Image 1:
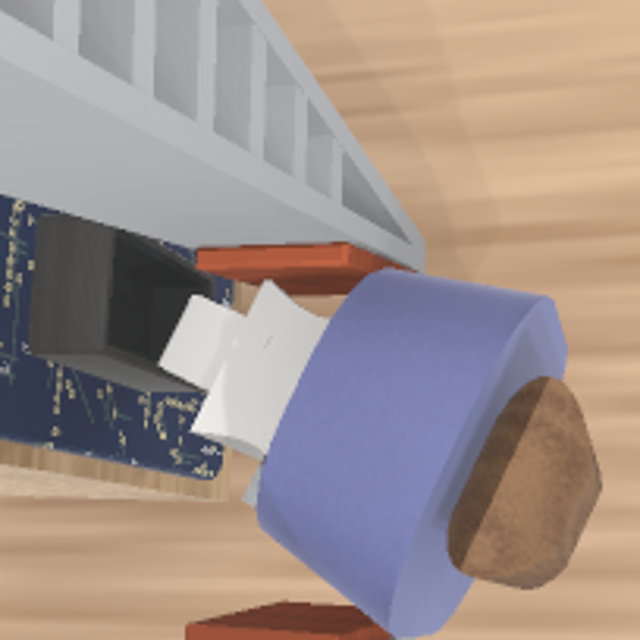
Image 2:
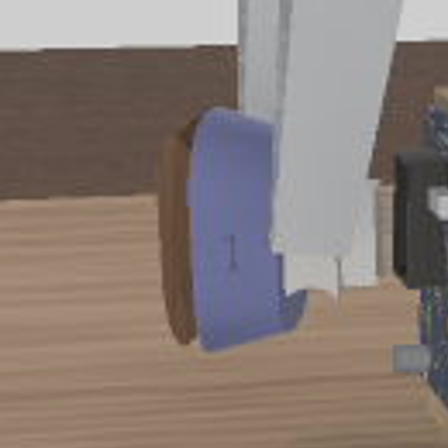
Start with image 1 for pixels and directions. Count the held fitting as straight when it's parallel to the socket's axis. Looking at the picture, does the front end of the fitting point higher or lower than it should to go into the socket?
higher

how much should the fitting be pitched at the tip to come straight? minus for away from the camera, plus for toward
+2°

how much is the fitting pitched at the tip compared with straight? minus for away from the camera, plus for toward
-2°

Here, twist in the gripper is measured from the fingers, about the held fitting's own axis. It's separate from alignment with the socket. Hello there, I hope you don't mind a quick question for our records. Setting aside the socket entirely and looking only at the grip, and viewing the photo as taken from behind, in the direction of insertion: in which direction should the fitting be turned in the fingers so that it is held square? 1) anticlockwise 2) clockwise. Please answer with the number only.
1

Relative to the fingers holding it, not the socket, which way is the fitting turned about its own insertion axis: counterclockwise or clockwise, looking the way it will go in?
Clockwise

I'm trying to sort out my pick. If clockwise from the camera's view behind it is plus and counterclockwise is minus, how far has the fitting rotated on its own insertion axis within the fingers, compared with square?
8°

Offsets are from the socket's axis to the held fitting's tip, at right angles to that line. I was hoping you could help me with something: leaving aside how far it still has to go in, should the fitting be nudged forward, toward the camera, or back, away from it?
forward

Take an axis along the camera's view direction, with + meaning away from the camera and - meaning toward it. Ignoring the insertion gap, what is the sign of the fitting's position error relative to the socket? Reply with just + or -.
+

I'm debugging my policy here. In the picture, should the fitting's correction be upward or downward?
Upward

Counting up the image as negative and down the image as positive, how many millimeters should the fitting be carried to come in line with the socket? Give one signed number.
-4.6 mm

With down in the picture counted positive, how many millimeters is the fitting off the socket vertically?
4.6 mm
